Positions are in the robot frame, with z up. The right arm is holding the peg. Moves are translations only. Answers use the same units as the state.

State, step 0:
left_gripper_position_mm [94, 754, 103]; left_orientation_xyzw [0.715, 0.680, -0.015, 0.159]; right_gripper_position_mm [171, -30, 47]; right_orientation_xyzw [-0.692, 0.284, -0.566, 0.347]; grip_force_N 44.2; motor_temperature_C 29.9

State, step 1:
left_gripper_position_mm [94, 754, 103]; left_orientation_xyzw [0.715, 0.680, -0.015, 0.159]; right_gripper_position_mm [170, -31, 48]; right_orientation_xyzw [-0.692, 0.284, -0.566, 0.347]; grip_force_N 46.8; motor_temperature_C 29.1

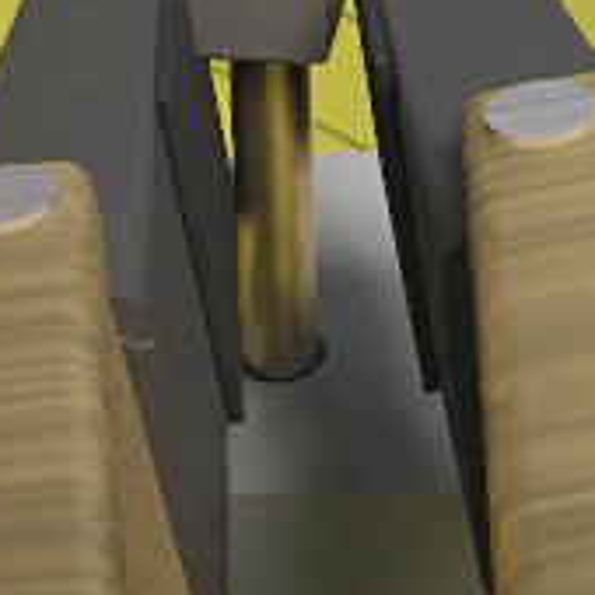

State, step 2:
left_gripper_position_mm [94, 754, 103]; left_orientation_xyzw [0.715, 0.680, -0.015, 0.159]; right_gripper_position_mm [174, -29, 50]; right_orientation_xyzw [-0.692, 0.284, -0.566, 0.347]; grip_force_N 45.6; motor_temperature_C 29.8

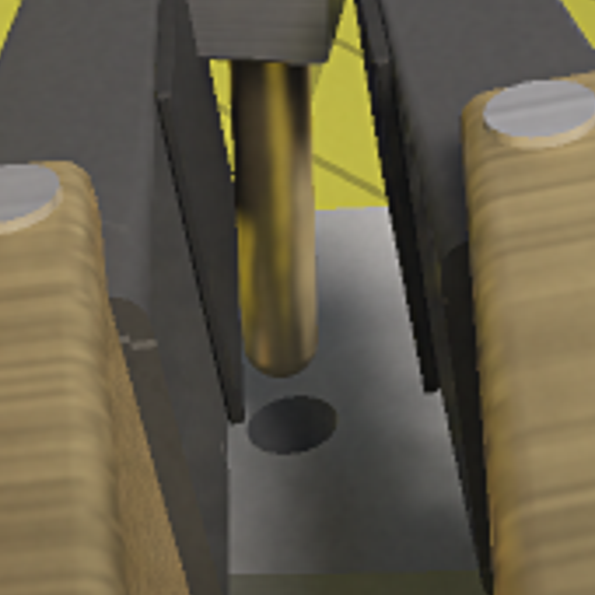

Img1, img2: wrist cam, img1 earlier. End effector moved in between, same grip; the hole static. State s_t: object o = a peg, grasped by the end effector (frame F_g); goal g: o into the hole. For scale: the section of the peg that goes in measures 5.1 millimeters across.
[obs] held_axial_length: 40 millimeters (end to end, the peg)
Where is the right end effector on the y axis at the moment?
-29 mm
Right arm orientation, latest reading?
[-0.692, 0.284, -0.566, 0.347]
